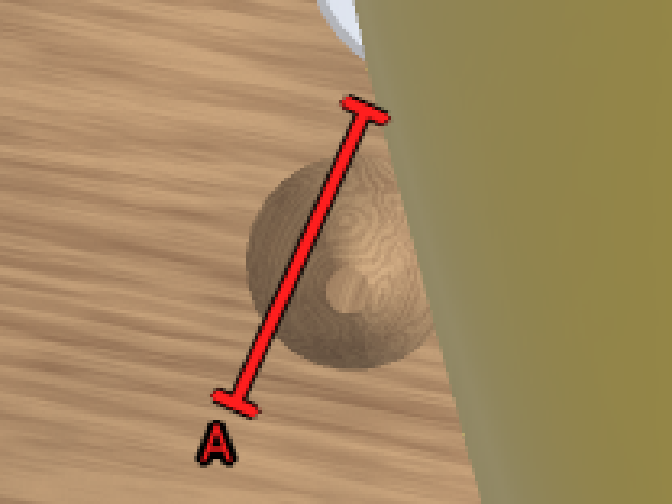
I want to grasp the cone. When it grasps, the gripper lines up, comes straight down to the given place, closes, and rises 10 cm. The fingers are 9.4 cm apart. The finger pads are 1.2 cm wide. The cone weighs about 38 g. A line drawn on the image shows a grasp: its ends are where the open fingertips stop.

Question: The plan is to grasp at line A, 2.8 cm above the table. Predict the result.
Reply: It slips out as the fingers close.
